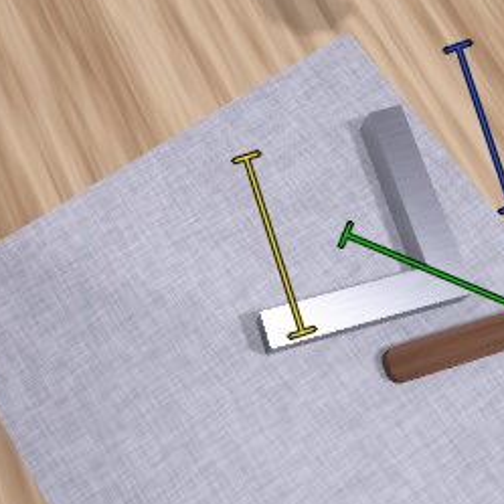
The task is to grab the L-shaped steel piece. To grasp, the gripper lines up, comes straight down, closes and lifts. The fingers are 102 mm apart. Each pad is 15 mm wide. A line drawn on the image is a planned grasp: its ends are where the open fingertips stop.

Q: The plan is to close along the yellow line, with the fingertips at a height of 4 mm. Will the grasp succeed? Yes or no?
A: No
